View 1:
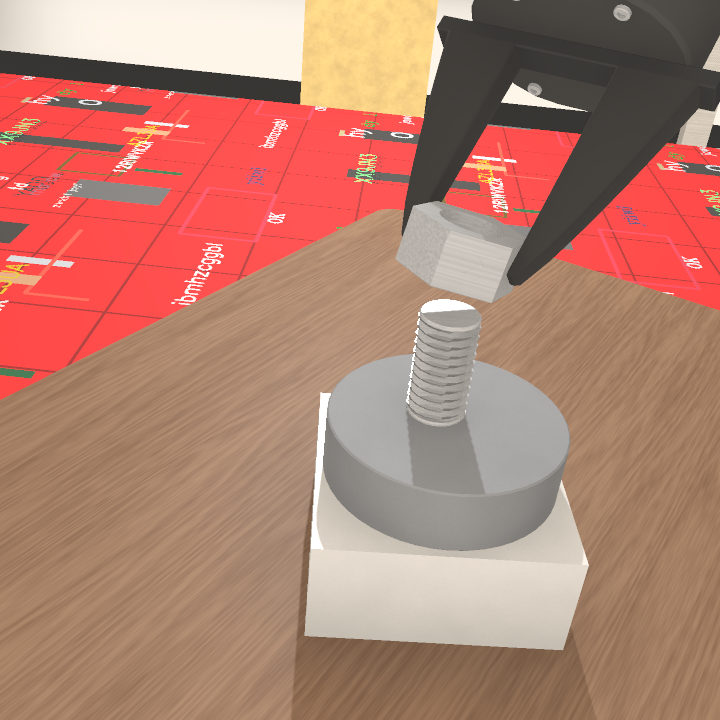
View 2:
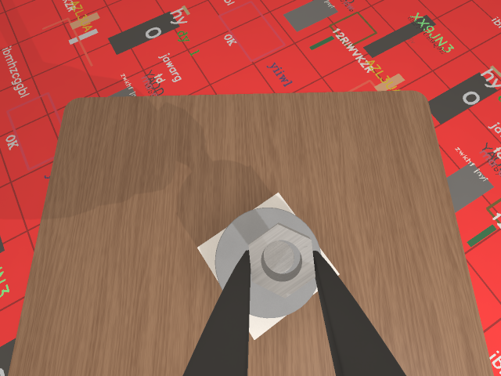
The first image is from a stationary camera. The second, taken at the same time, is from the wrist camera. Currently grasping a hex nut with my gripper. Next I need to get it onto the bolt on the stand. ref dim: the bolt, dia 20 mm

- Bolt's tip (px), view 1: [450, 313]
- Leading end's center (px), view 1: [453, 276]
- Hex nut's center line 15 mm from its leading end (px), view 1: [470, 229]
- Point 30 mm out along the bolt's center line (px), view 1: [465, 221]
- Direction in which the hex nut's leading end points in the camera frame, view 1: [-0.29, 0.87, 0.39]
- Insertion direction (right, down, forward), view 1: [-0.09, 0.85, 0.52]
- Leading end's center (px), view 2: [281, 255]
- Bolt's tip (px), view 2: [278, 256]
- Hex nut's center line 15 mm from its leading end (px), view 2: [281, 260]
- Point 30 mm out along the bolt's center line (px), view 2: [283, 253]
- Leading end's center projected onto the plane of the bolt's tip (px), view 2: [280, 256]
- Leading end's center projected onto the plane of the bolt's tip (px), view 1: [448, 312]

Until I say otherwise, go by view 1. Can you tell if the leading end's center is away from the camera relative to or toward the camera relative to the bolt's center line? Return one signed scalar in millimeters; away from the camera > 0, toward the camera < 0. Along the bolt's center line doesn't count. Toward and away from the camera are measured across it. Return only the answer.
0

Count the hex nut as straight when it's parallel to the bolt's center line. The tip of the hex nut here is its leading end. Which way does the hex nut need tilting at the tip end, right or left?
Right

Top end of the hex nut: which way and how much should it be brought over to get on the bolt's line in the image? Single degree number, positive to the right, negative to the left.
-11°

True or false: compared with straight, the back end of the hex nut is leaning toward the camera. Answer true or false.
false

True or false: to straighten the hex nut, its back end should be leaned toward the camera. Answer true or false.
true

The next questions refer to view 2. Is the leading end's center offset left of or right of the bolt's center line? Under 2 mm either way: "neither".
neither

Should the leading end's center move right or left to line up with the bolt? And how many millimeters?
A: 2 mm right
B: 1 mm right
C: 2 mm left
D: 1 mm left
D
